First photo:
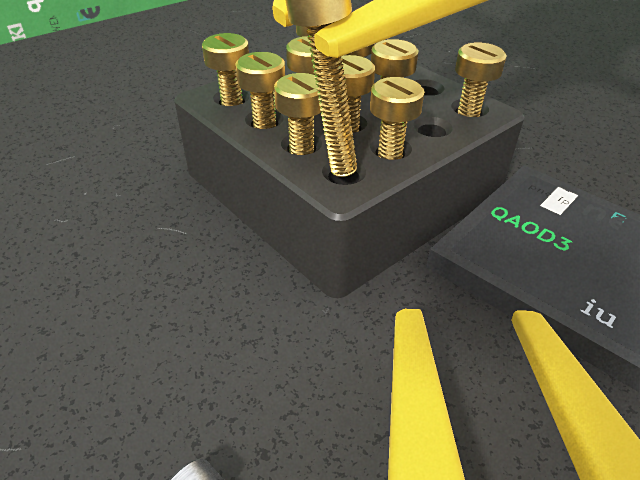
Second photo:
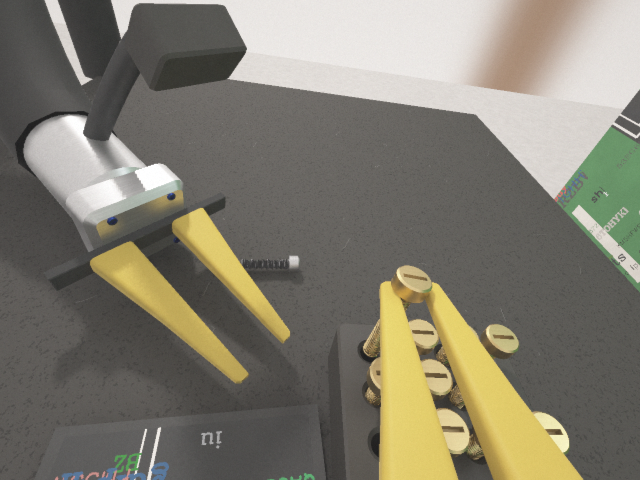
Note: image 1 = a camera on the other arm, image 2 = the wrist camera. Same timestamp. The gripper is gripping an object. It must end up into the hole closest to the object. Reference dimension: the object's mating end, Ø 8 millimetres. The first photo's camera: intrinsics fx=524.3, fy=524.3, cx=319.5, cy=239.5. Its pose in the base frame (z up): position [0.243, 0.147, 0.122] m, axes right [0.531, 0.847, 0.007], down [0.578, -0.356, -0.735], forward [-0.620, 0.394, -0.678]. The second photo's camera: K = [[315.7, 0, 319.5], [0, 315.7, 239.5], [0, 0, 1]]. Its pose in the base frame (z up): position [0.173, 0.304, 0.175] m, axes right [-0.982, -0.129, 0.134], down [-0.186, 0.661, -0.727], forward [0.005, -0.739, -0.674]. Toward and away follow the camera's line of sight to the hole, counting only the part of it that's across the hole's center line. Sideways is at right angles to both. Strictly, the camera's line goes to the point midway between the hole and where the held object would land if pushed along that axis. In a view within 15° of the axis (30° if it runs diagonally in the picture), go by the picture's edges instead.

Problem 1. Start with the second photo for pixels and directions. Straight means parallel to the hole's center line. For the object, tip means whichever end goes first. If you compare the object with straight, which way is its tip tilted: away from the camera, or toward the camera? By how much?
Toward the camera, 9 degrees
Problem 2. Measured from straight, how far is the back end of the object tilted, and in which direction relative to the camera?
9°, away from the camera
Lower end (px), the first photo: (344, 169)
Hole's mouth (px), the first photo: (344, 171)
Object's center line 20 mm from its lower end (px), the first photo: (334, 107)
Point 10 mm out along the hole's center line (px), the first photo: (345, 142)
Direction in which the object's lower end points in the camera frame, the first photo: [0.16, 0.75, 0.65]
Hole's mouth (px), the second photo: (370, 351)
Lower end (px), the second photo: (370, 350)
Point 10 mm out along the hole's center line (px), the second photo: (375, 341)
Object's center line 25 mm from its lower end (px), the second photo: (389, 318)
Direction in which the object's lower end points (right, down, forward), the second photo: [-0.26, 0.78, 0.57]
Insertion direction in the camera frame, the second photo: [-0.13, 0.73, 0.67]
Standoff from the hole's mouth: 0.8 mm
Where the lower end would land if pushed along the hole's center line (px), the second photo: (369, 351)
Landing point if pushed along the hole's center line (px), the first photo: (344, 171)
